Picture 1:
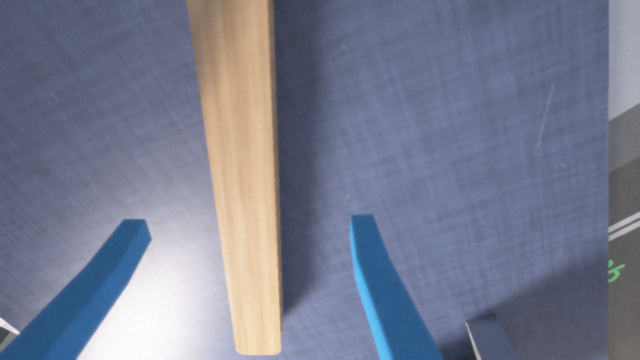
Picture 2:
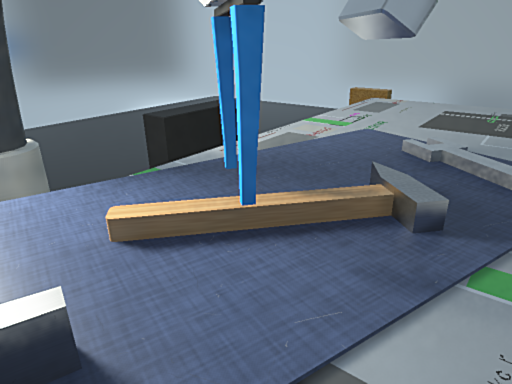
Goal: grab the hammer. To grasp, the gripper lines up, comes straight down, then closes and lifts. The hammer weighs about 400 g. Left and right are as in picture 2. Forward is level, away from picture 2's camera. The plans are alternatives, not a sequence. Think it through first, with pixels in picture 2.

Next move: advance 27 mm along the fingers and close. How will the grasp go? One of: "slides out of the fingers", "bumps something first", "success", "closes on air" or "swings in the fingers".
Open fingertips: (233, 199) and (248, 237)
Their height above the table: 8 mm
Way in: clear.
The fingers overlap it by 10 mm from their tips.
Width at the pads: 21 mm
Once gripped, the pads press on it head-on.
Weight: about 400 g
Center of mass: (384, 198), 117 mm horizontally from the middle of where it's gripped
That's more twist than the pads can resist.
Answer: swings in the fingers

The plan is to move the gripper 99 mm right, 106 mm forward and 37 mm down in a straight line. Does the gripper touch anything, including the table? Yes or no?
Path of the gripper's tip: (238, 182) to (340, 177)
Height above the table: 35 mm to -1 mm
After 70 mm, a finger hits the hammer at (305, 197).
Answer: Yes

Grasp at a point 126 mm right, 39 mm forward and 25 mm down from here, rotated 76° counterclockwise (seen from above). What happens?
Open fingertips: (350, 192) and (428, 192)
Their height above the table: 10 mm
Way in: clear.
The fingers overlap it by 15 mm from their tips.
Width at the pads: 24 mm
Once gripped, the pads press on it about 5° from head-on.
Weight: about 400 g
Center of mass: (384, 198), 21 mm horizontally from the middle of where it's gripped
The pads can hold that.
Answer: It's held firmly, and lifts cleanly.

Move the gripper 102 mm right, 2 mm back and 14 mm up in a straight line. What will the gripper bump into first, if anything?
Path of the gripper's tip: (238, 182) to (382, 163)
Height above the table: 35 mm to 49 mm
Nothing is in the way.
Answer: Nothing

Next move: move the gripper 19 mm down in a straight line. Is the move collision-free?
Path of the gripper's tip: (238, 182) to (239, 207)
Height above the table: 35 mm to 16 mm
Nothing is in the way.
Answer: Yes.
